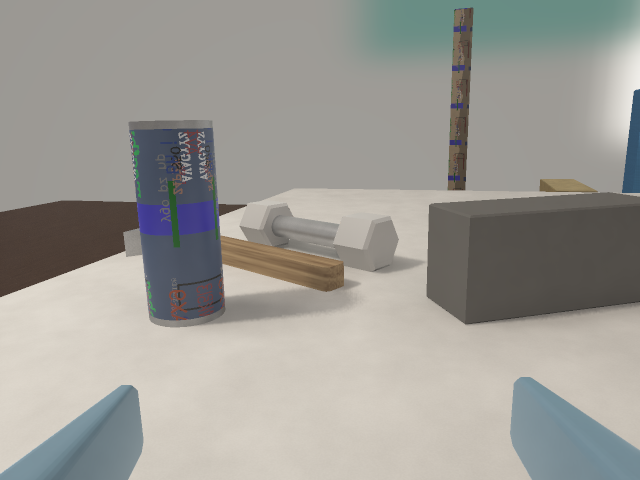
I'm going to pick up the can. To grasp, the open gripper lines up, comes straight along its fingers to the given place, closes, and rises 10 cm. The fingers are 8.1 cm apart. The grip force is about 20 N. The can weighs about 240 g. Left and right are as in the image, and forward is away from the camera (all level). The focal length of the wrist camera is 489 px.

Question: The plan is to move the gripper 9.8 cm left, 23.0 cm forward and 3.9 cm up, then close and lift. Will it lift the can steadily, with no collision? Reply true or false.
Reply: true
